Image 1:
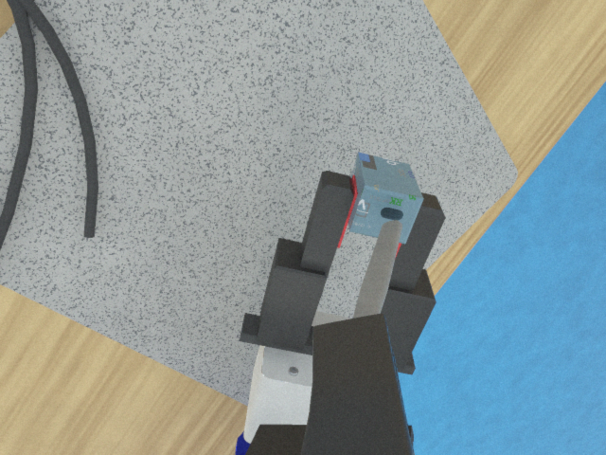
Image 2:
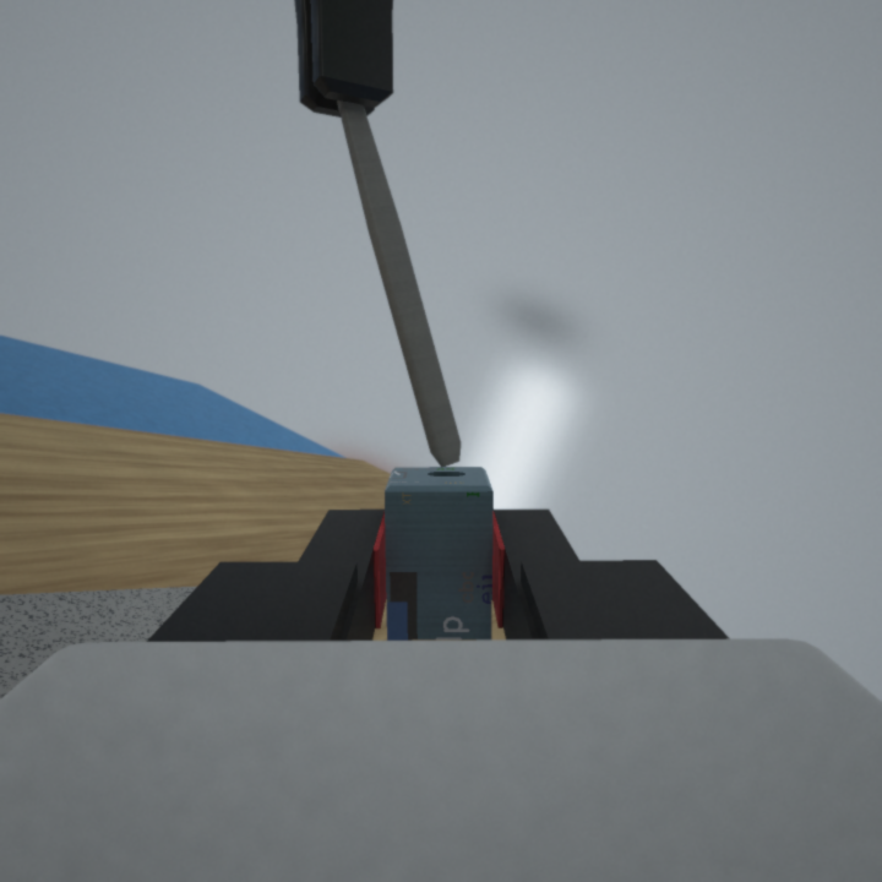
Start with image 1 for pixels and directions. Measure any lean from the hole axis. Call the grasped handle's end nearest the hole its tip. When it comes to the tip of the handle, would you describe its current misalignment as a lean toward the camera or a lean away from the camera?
Away
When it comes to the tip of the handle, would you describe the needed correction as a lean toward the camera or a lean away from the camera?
Toward
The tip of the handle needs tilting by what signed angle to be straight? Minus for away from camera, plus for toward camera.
+12°
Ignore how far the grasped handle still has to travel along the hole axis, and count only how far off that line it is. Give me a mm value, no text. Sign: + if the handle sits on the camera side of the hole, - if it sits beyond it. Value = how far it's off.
-2.5
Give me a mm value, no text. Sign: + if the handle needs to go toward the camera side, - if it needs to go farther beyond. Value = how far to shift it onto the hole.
2.5
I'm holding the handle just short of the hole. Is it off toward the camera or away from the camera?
It's off away from the camera.
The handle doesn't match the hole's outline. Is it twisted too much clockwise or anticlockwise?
anticlockwise
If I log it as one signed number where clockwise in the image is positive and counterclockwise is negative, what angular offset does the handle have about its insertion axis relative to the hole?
-28°
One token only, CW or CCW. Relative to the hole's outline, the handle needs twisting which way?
CW
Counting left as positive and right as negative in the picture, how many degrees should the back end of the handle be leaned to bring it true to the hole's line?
-11°
